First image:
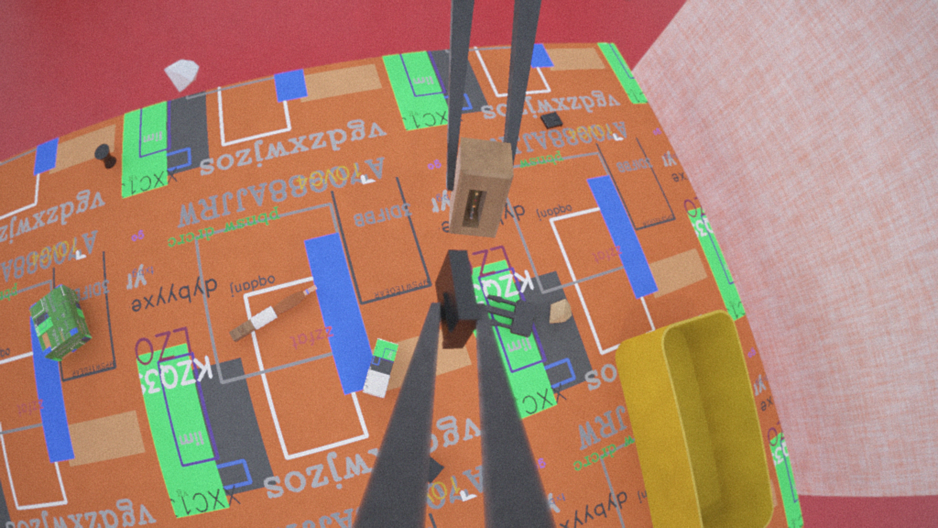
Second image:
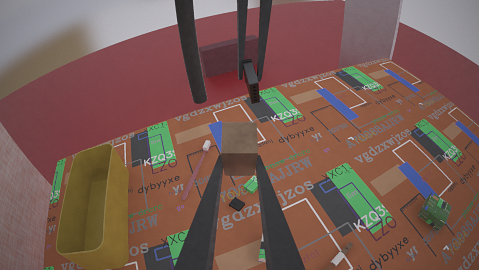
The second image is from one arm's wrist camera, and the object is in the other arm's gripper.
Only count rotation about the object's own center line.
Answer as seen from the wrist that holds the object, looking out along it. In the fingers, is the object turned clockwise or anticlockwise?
Clockwise
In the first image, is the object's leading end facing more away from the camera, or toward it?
Away
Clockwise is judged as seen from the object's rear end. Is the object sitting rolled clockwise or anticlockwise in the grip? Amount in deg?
Clockwise, 14 degrees
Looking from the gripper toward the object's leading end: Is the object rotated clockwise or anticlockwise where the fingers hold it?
Clockwise
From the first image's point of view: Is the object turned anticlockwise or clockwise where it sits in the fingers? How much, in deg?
Clockwise, 14 degrees
